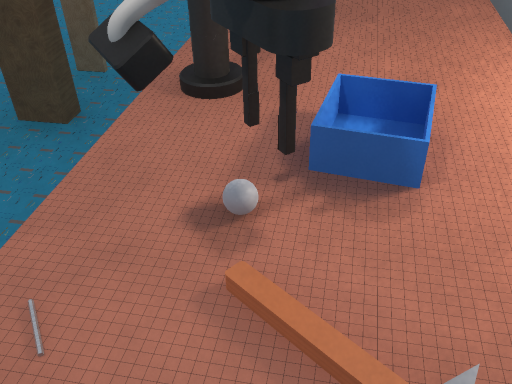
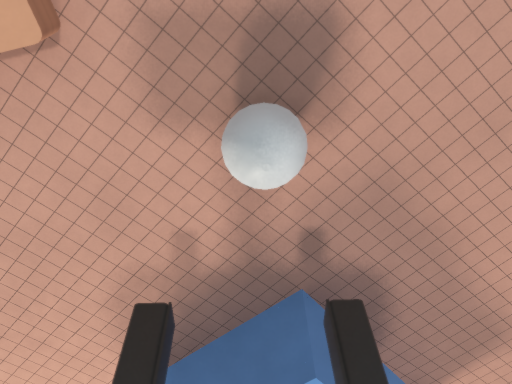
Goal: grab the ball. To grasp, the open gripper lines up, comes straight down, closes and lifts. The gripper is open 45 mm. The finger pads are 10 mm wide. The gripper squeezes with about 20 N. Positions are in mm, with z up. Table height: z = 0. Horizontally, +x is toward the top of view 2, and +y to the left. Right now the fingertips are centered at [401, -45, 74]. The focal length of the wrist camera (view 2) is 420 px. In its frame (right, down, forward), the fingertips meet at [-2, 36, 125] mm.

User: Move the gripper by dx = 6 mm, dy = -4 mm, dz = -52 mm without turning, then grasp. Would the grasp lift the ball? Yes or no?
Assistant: No

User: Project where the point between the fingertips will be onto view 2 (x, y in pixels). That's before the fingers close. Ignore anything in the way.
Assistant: [258, 198]

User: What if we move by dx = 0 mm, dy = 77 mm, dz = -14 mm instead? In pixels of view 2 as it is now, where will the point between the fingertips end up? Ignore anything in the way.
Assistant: [10, 284]

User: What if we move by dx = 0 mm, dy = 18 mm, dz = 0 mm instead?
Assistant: [189, 313]

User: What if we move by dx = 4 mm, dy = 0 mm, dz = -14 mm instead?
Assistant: [248, 271]

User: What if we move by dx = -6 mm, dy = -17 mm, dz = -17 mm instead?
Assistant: [298, 285]
